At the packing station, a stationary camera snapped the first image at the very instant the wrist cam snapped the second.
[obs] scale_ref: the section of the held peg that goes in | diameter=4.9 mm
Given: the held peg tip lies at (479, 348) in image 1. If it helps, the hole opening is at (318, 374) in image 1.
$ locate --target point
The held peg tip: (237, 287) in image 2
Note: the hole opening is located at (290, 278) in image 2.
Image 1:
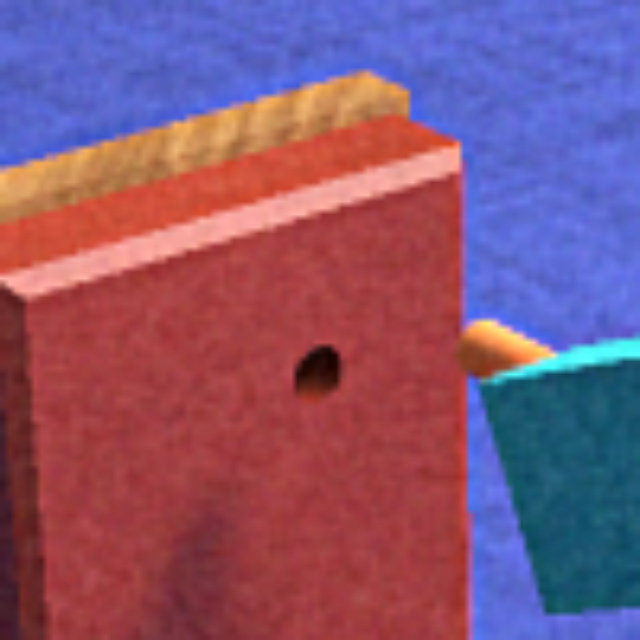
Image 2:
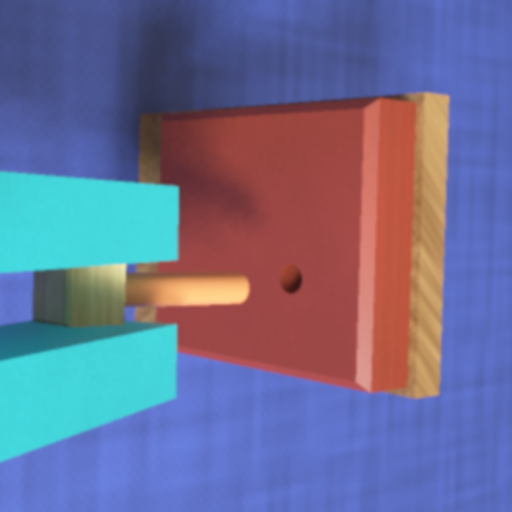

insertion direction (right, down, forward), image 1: [-0.62, -0.38, 0.69]
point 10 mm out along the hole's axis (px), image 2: (251, 280)
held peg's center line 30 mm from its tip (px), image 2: (83, 291)
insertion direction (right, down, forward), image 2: [0.79, 0.01, 0.61]
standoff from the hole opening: 23.9 mm
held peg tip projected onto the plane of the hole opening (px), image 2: (337, 282)
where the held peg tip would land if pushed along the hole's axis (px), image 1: (312, 264)
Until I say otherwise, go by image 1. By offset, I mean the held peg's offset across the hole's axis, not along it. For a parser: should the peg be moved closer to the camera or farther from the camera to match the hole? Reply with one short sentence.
It should be moved farther from the camera.
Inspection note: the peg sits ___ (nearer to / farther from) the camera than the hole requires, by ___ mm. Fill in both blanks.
Nearer to, 6.4 mm
